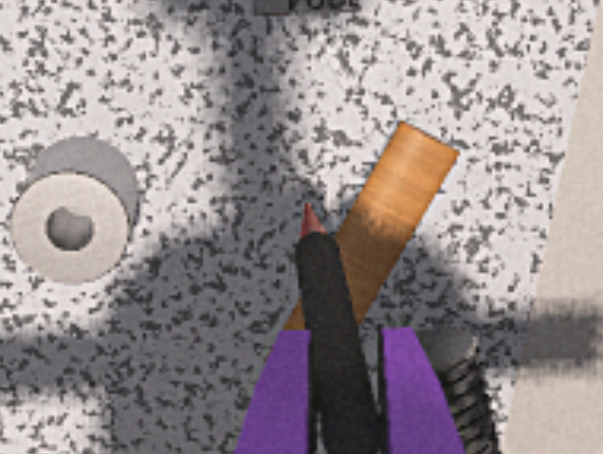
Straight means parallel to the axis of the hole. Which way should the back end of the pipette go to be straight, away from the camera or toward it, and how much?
Toward the camera, 2.8 degrees.

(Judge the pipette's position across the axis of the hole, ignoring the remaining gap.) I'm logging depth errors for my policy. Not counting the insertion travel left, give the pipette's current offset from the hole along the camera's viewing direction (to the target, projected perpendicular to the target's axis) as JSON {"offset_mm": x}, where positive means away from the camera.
{"offset_mm": -7.9}

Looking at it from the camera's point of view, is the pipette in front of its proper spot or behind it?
front

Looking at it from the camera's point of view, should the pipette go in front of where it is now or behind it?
behind

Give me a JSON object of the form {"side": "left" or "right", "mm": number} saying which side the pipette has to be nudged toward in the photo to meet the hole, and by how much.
{"side": "left", "mm": 40.3}

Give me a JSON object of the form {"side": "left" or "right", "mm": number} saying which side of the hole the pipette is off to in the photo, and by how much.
{"side": "right", "mm": 40.3}
